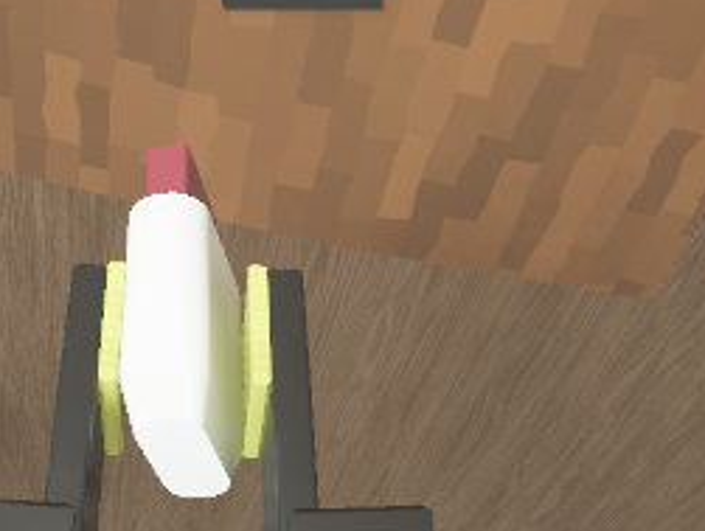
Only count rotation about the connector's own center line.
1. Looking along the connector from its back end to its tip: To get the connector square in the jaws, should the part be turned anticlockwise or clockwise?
clockwise

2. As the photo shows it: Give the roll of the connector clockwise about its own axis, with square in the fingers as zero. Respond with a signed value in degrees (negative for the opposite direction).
-16

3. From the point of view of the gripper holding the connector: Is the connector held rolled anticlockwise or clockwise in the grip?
anticlockwise

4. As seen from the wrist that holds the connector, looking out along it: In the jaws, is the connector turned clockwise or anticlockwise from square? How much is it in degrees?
anticlockwise, 16°
